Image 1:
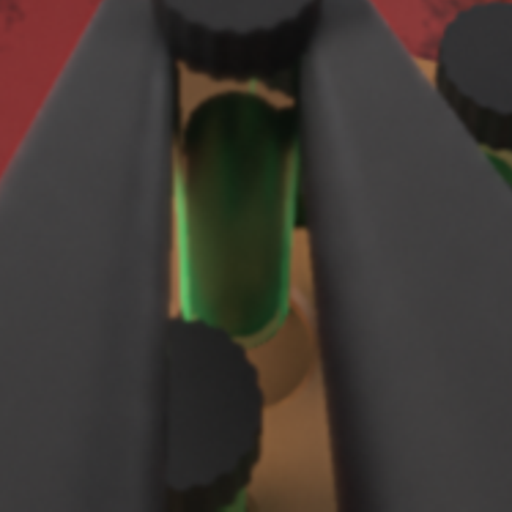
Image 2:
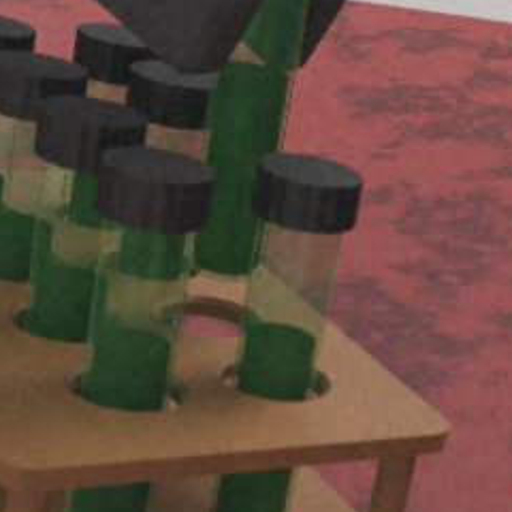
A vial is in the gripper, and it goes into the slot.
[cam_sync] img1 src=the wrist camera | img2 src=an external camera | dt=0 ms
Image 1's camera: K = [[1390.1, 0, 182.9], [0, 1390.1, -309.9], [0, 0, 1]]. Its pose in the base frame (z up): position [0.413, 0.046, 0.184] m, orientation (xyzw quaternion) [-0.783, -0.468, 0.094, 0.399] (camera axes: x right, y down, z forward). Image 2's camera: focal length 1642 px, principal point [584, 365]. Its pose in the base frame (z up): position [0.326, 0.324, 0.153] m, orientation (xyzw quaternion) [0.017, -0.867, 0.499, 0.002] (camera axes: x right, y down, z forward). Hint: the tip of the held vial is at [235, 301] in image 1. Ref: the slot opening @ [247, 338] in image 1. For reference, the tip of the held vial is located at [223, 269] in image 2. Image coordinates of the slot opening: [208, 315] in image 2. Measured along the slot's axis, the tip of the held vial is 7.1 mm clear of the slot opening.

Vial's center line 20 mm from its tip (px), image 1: [235, 194]
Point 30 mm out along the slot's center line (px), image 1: [249, 178]
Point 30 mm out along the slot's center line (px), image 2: [240, 118]
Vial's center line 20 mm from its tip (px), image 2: [244, 138]
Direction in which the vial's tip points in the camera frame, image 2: [-0.22, 0.91, 0.35]
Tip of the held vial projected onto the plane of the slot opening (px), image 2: [216, 315]
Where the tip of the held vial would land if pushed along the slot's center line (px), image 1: [234, 336]
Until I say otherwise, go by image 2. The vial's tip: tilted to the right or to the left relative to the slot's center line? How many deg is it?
0°
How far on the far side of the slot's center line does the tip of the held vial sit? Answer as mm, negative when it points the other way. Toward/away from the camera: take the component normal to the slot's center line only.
+0.8
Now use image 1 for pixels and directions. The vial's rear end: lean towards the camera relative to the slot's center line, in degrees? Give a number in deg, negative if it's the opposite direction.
0
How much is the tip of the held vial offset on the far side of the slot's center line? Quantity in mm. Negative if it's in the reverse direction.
+0.2
